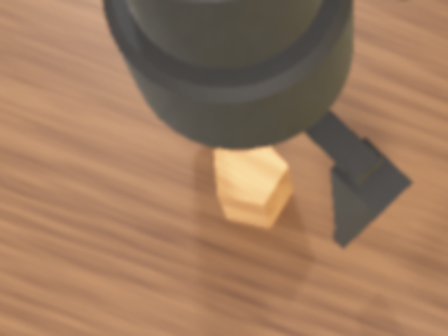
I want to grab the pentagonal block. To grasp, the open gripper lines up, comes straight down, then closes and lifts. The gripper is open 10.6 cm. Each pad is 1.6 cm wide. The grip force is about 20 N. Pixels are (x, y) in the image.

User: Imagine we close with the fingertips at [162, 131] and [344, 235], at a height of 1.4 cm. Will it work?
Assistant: Yes.
